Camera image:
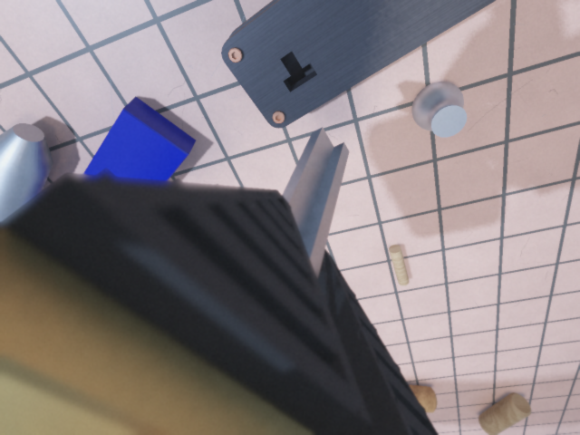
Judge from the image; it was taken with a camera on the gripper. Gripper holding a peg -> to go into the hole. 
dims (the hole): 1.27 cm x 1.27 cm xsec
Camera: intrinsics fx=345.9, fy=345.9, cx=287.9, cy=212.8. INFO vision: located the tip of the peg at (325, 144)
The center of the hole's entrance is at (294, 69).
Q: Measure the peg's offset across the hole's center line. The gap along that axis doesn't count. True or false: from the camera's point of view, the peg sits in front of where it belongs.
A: False
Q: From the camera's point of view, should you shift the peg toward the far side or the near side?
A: The near side
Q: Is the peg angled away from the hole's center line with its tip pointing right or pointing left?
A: Right
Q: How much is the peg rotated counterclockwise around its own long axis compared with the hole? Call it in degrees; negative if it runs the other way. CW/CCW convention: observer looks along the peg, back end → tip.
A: 0
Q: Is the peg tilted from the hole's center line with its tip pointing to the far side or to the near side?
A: Far side
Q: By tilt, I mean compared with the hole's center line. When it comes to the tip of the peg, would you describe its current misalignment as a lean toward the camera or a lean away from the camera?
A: Away
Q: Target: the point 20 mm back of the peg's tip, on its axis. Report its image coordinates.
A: (314, 175)
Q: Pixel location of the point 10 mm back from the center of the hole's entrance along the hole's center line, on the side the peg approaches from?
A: (294, 78)
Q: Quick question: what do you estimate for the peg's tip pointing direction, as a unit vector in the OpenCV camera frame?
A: [0.25, -0.59, 0.77]
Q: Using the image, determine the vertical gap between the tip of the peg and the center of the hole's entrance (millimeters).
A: 39
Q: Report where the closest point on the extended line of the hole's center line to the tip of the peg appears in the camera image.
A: (292, 108)
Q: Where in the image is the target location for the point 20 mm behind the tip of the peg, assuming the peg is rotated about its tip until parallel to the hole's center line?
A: (329, 178)
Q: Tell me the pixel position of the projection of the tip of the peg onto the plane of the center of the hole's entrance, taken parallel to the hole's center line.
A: (321, 99)
